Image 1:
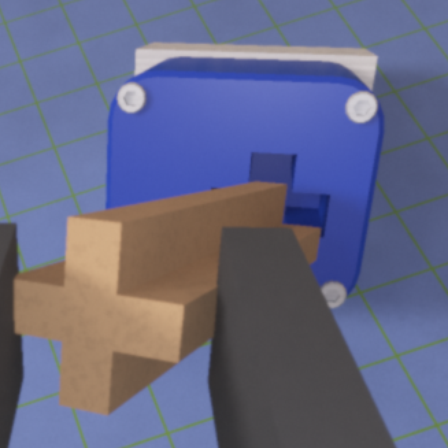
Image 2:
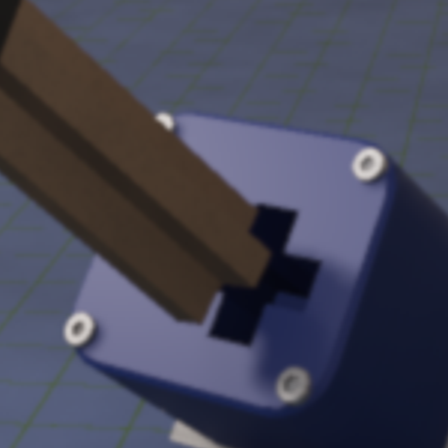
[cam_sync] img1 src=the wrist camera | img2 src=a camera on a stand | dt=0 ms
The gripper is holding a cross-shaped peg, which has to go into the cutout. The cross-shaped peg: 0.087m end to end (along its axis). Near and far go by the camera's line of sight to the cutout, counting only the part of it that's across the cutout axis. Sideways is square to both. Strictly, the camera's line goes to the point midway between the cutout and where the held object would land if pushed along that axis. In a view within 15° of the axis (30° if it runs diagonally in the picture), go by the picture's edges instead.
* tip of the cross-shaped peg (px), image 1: (264, 237)
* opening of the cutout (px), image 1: (267, 212)
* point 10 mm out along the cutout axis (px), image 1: (266, 224)
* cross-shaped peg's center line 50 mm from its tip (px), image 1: (190, 272)
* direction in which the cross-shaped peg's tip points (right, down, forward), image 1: [0.42, -0.27, 0.87]
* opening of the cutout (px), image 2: (253, 273)
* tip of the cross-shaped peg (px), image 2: (217, 265)
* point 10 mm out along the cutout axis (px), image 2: (226, 251)
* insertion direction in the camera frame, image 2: [0.47, 0.55, 0.69]
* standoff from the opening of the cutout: 10.7 mm
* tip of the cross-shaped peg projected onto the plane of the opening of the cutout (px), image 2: (247, 287)
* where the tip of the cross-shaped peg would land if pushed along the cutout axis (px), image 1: (265, 225)

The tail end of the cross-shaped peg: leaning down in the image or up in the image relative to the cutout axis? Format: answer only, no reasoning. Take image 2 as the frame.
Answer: up

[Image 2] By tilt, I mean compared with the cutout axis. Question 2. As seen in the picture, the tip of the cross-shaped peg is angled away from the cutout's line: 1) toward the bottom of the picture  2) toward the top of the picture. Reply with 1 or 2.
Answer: 1

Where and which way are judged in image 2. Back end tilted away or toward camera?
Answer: away

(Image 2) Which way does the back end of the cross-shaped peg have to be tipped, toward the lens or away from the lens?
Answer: Toward the lens
